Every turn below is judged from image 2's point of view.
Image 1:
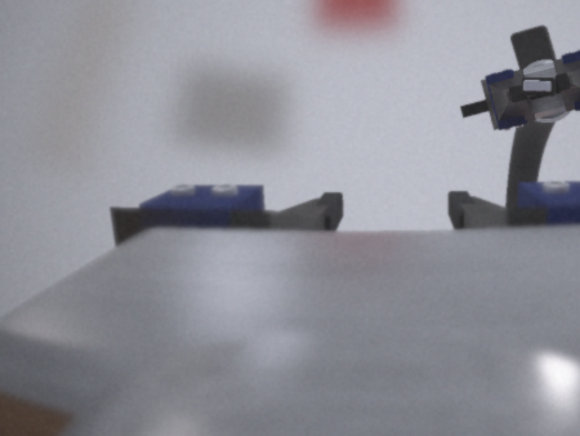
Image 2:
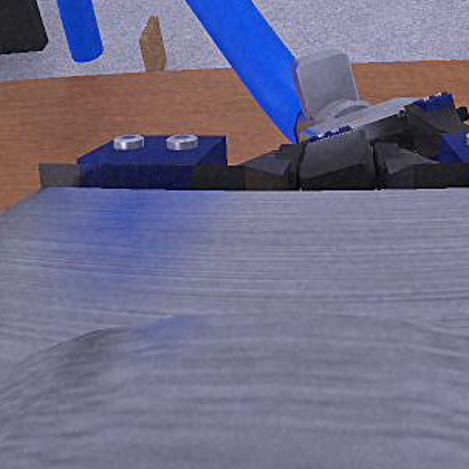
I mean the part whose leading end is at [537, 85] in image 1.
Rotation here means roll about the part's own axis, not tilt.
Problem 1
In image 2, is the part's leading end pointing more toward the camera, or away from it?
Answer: Away

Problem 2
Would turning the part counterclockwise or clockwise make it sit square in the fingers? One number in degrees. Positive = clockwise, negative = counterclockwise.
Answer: +15

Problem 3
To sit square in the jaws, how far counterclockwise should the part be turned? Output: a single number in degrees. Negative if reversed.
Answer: -15
